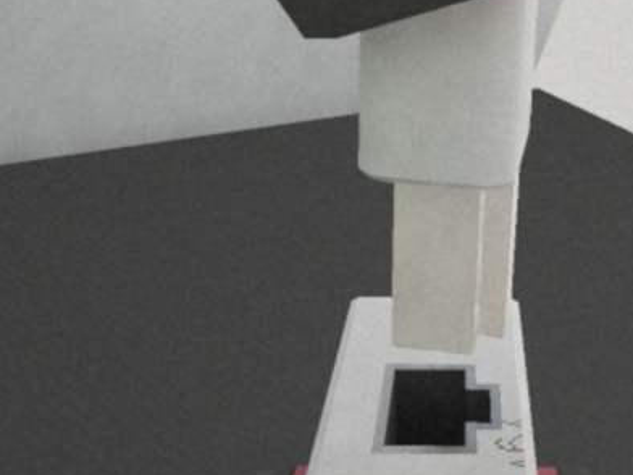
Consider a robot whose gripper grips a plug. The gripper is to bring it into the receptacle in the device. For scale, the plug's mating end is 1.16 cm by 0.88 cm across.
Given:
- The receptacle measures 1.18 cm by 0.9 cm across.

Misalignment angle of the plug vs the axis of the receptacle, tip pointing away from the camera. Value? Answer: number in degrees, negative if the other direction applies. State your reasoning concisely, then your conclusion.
If it were straight, the plug would be seen about 61° from end-on
It's seen about 61° from end-on
Its tail end leans 61 - 61 = 0°
Final answer: 0

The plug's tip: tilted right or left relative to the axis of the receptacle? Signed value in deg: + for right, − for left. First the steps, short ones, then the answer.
Tip at (443, 317)
20 mm back along its center line: (452, 92)
If it were straight, that would be at (443, 92)
The difference has a component of 9.3 px right
At about 12.63 px/mm, that's 9.3 / 12.63 = 0.7 mm
Its tail end leans asin(0.7 / 20) = 2° that way, so its tip points left
Final answer: -2

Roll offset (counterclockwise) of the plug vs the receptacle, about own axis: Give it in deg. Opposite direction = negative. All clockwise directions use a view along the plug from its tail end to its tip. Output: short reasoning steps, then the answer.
Across its tip, its midline runs from (393, 312) to (494, 323)
Matched to the receptacle, that would run from (392, 315) to (494, 320)
So it's rolled about 8° clockwise
Final answer: -8
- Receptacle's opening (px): (427, 405)
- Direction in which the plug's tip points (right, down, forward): [-0.04, 0.95, 0.31]
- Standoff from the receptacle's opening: 8.7 mm
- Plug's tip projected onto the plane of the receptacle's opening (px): (443, 405)
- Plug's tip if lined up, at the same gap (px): (426, 318)
